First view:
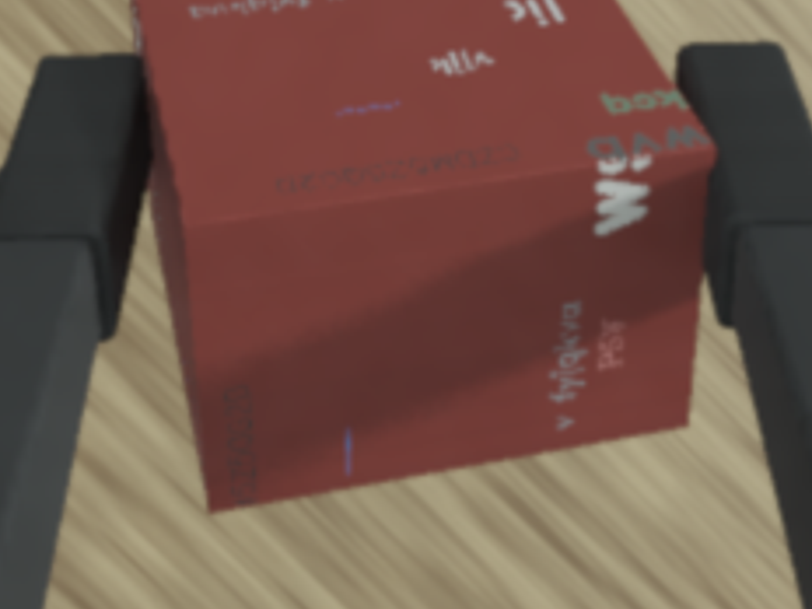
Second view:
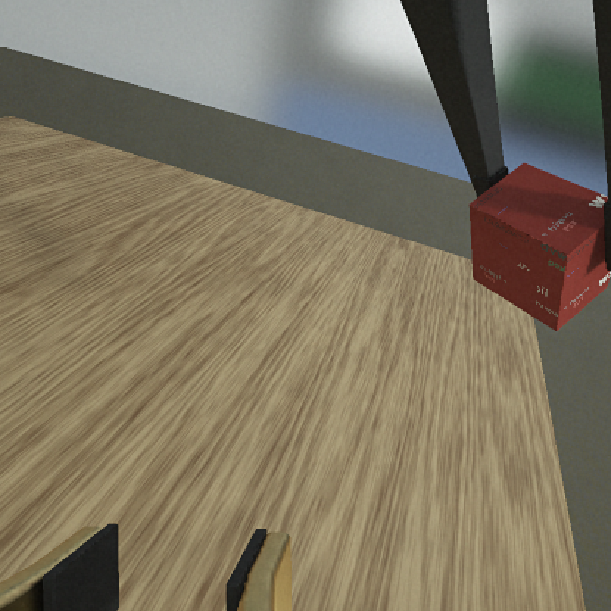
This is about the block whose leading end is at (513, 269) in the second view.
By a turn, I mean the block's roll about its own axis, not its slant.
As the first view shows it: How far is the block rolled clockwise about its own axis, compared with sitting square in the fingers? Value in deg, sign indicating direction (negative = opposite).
-12.9

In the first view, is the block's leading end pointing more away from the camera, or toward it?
away

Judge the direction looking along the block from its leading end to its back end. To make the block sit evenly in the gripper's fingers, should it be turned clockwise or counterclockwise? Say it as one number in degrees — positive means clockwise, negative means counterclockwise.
-12.9
